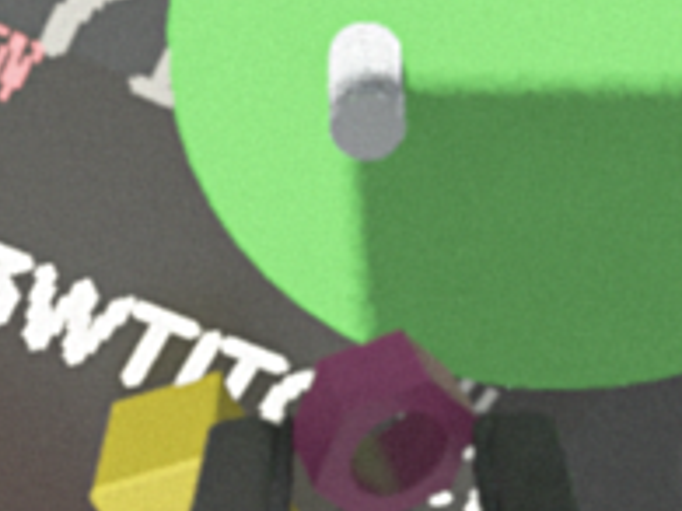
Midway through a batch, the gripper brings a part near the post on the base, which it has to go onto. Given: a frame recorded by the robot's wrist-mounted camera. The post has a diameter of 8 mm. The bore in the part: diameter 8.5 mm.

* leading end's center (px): x=368, y=398
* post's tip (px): x=366, y=129
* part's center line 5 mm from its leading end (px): x=390, y=438
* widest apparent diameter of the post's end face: 76 px
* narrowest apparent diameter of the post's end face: 65 px
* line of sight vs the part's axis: 47°
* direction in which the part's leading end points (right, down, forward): [-0.36, -0.38, 0.85]
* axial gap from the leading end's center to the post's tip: 26.9 mm
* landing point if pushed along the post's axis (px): x=366, y=210
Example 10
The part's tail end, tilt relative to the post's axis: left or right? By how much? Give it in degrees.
right, 21°
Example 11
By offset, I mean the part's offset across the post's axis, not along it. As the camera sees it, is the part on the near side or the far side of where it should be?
the far side
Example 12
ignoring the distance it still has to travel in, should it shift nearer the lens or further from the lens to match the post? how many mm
nearer the lens, 9.8 mm
